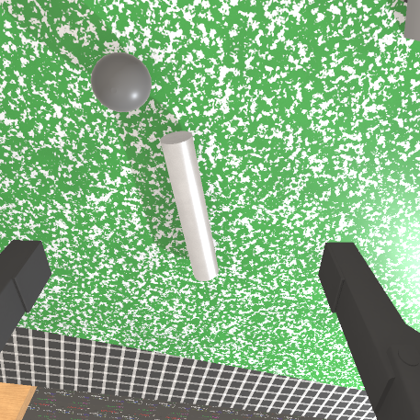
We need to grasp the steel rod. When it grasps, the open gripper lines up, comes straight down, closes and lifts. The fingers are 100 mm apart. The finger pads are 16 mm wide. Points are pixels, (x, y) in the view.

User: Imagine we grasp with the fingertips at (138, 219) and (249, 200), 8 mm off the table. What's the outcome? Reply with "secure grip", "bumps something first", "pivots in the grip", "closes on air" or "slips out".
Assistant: secure grip
